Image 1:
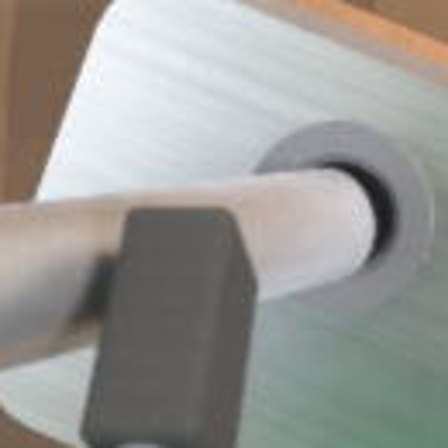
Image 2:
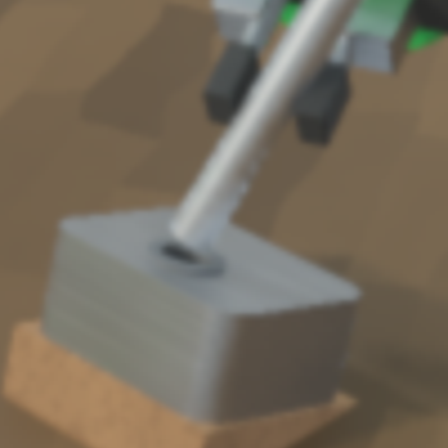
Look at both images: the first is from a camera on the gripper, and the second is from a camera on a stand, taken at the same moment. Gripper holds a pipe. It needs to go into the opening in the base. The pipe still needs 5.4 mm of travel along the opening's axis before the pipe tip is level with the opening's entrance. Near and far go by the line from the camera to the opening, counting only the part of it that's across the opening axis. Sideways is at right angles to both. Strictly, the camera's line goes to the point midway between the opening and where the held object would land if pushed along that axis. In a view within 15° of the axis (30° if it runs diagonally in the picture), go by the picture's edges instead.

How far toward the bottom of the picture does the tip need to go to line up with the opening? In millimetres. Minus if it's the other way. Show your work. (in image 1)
Tip at (324, 224), opening at (336, 217)
Gap along the axis ≈ 5.4 mm
Pushed straight in, it lands at (336, 217)
Its miss has a component of 0.2 px toward the top of the picture
Scale that way ≈ 8.82 px/mm
Offset = 0.2 / 8.82 = 0.0 mm
=> 0.0
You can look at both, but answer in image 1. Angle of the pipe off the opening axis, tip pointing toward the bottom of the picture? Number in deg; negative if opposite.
11
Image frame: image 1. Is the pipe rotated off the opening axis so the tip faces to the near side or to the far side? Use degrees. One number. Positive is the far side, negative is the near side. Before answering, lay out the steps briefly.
Tip at (324, 224)
30 mm back along its center line: (135, 261)
If it were straight, that would be at (240, 276)
The difference has a component of 88.6 px to the far side
At about 11.11 px/mm, that's 88.6 / 11.11 = 8.0 mm
Its back end leans asin(8.0 / 30) = 15° that way, so its tip points to the near side
=> -15
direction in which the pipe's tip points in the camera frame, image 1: [0.42, -0.06, 0.91]
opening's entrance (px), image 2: (187, 254)
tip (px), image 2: (191, 235)
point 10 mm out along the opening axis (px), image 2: (194, 219)
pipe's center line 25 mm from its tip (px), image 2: (236, 161)
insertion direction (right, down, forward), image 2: [-0.21, 0.93, 0.30]
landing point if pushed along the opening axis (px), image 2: (187, 254)
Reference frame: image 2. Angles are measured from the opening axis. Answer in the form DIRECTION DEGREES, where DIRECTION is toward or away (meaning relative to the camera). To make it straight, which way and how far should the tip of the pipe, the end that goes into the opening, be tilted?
toward 8
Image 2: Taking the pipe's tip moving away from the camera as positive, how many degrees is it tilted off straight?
8°
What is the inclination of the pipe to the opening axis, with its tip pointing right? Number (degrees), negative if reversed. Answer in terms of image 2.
-18
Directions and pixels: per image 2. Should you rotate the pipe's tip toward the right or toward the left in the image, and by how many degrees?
Toward the right, 18°
